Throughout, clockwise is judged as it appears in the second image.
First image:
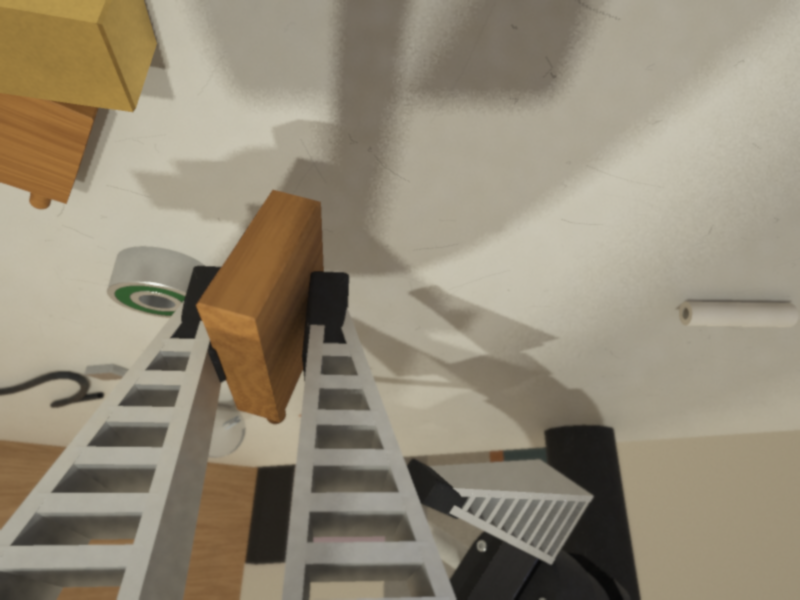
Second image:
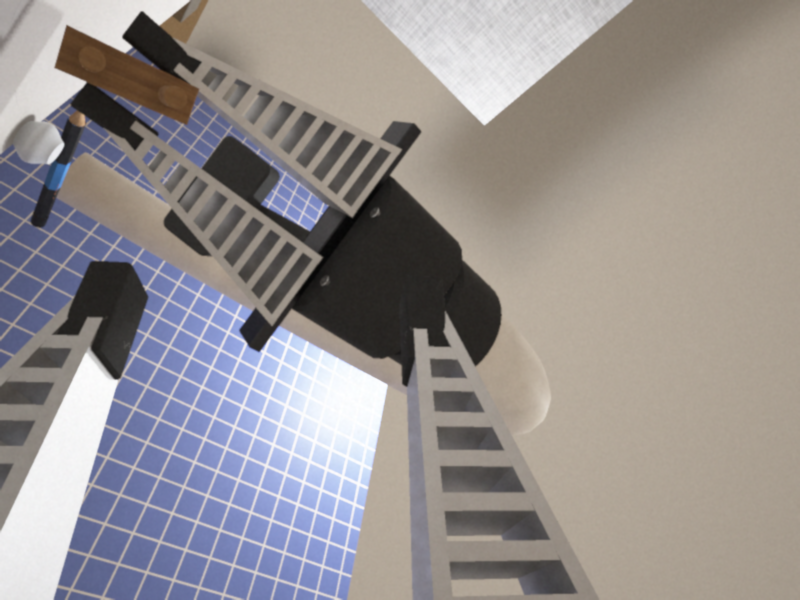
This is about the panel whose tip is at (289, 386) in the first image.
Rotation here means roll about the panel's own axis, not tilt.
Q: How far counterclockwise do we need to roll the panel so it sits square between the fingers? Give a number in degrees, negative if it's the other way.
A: -16

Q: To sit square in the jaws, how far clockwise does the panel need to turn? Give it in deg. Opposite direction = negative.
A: +16

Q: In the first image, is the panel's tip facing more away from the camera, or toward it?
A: Away
